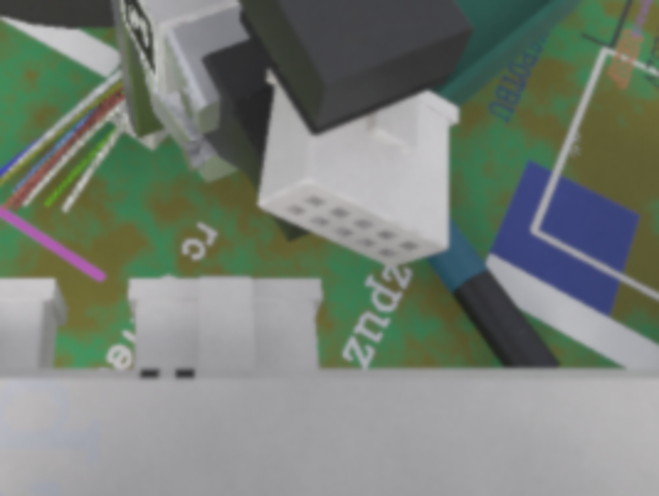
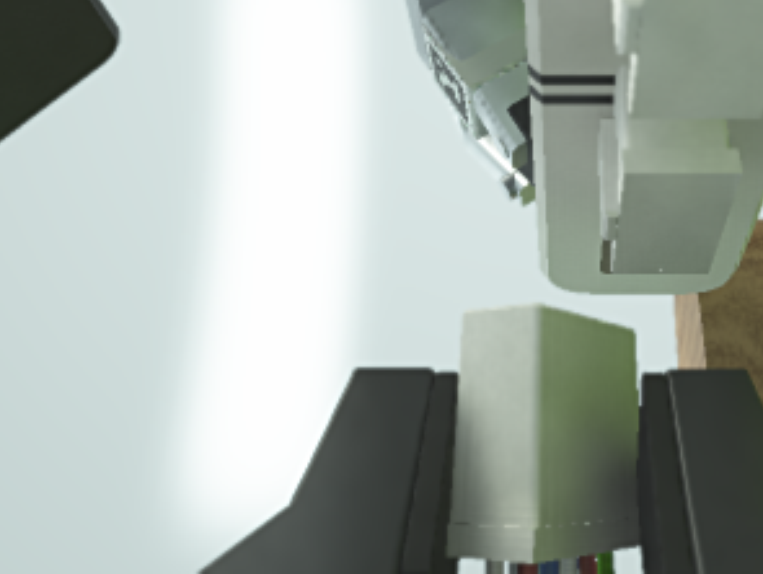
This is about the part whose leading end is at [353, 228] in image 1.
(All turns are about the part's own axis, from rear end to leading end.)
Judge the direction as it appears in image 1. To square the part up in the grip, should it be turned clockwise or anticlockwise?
Anticlockwise

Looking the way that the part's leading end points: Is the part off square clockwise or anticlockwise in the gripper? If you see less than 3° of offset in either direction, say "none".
Anticlockwise

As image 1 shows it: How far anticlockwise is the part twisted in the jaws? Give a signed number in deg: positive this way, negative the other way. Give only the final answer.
-31

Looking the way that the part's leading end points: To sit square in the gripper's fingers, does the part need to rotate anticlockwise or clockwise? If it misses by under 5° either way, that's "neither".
Clockwise
